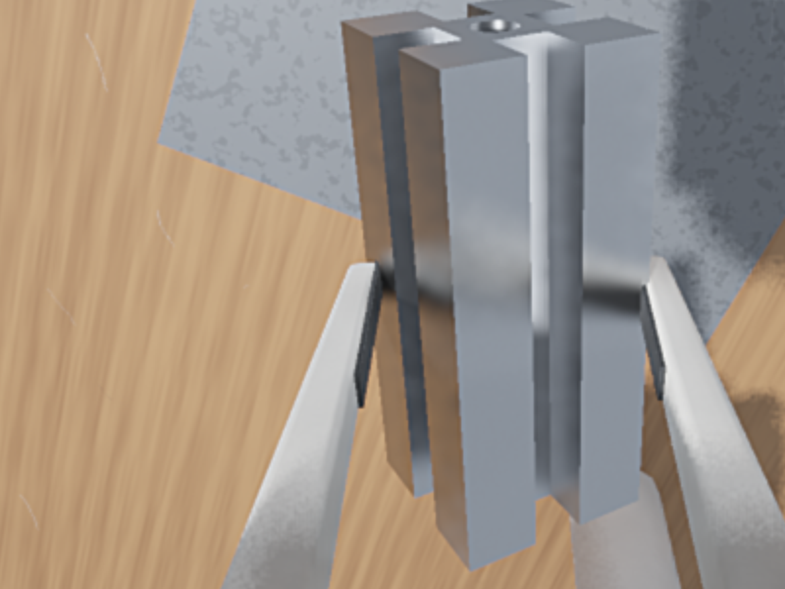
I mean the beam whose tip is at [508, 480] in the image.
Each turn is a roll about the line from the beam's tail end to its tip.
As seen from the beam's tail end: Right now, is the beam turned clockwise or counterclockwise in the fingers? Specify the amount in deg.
29° counterclockwise

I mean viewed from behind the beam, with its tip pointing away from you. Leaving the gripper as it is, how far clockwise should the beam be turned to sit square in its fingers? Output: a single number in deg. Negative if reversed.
29
